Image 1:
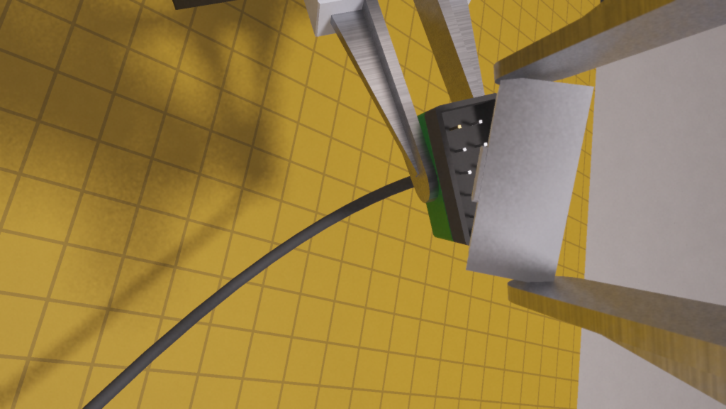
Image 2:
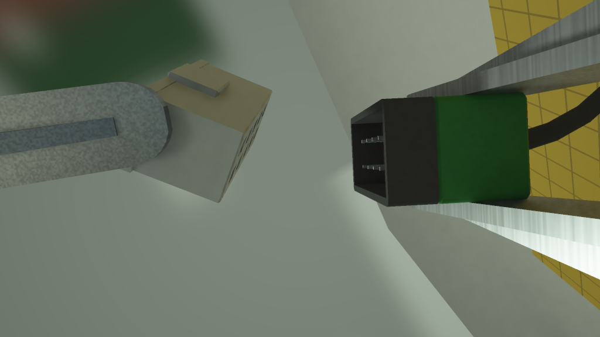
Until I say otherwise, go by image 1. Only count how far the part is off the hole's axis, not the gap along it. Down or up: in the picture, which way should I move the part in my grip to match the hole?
up

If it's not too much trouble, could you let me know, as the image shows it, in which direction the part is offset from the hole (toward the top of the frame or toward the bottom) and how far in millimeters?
Toward the bottom of the frame, 3 mm

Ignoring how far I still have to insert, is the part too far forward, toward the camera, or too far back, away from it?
It's too far forward.

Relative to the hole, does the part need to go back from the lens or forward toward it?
Back from the lens, 4 mm.

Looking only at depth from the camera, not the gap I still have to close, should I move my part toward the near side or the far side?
Toward the far side.

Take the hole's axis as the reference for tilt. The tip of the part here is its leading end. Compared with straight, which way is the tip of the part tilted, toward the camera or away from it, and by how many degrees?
Away from the camera, 25°

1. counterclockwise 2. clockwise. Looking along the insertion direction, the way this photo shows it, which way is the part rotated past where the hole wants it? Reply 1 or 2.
2

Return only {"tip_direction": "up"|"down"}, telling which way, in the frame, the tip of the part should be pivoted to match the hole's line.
{"tip_direction": "down"}

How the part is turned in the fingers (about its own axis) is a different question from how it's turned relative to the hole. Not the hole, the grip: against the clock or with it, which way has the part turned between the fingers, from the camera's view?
with

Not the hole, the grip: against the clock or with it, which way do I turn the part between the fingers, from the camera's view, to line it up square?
against
